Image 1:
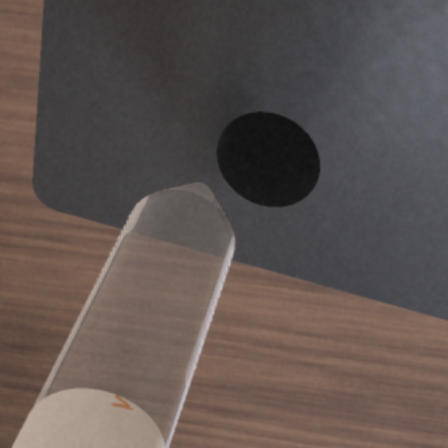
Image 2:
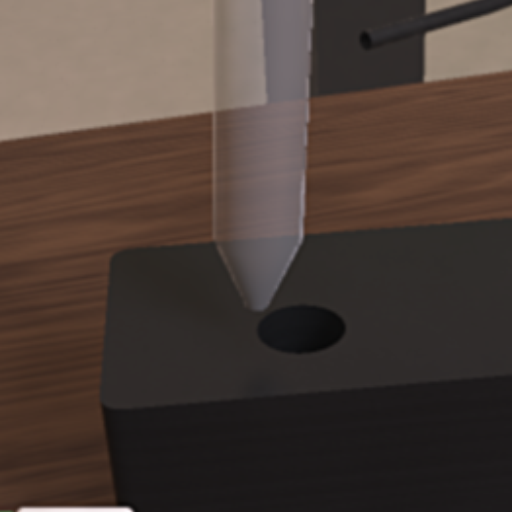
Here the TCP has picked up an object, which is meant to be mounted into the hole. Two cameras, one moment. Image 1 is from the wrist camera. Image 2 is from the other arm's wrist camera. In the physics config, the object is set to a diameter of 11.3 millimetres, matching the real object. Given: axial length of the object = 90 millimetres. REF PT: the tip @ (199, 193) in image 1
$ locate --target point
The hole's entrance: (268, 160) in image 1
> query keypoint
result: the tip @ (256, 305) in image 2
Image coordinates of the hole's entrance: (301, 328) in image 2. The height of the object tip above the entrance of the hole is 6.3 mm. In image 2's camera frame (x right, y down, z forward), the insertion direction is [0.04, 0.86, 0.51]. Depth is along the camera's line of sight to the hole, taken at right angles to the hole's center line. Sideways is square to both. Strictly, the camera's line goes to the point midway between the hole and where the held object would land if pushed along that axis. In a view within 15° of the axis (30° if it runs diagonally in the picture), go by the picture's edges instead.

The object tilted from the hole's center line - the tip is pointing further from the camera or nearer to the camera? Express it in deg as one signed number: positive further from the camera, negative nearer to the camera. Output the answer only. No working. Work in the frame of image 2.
-1.5

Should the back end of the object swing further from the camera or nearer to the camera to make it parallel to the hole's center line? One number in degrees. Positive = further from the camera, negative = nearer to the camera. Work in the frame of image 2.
-1.5

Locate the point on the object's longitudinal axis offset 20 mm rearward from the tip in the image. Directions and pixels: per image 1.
(161, 285)

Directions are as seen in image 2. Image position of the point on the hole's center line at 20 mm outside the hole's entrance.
(296, 197)

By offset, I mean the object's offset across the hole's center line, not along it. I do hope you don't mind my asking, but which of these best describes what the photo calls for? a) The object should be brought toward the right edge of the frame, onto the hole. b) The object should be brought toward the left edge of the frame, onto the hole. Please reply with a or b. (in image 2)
a

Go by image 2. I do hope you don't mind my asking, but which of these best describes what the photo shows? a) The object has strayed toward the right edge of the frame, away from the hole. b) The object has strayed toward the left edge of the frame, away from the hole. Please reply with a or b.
b

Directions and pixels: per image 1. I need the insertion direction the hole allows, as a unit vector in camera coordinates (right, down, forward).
[0.08, -0.59, 0.80]

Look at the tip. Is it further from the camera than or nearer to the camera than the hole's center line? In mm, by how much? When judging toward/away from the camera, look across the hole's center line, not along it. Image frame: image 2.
nearer, 3 mm

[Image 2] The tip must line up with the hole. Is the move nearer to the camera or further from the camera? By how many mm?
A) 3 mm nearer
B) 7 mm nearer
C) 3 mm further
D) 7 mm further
C

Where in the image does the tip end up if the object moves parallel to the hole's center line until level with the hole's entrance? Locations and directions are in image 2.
(258, 345)

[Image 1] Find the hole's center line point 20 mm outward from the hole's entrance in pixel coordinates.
(226, 245)

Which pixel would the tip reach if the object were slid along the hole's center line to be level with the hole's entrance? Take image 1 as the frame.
(213, 169)
